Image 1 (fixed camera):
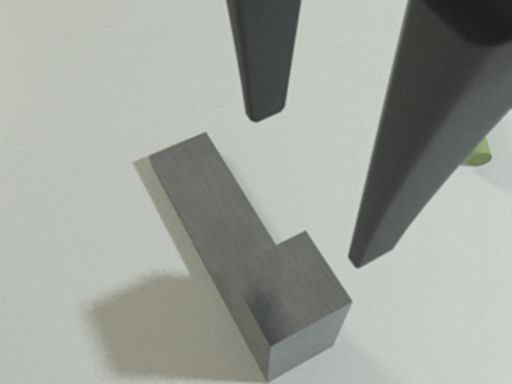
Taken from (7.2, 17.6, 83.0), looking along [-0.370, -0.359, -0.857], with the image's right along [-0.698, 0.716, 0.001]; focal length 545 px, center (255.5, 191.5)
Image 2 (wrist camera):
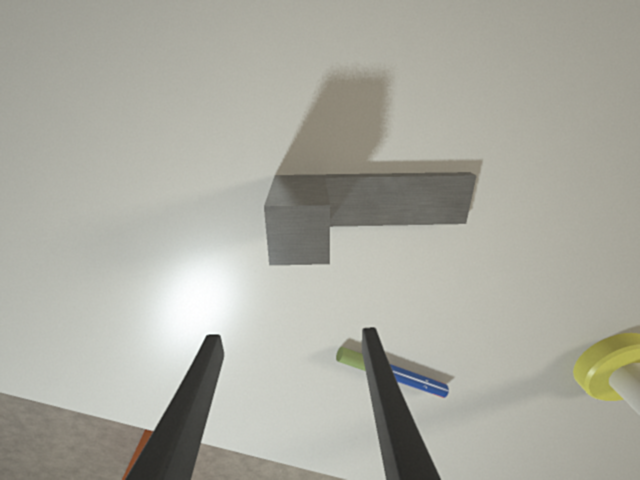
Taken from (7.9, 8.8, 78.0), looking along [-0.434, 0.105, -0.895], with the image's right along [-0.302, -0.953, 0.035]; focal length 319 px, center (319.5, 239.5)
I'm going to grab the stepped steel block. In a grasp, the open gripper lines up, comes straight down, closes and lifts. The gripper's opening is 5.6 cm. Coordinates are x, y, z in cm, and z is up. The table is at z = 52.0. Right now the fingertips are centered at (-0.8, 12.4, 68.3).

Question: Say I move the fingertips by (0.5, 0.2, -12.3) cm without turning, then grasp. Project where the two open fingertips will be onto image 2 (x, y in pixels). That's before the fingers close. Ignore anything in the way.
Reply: (257, 217) and (333, 215)

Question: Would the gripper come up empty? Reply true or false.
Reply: false

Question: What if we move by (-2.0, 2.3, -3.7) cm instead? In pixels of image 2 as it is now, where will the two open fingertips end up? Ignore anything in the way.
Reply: (215, 331) and (319, 326)

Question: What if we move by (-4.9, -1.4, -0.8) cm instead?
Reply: (297, 397) and (412, 391)
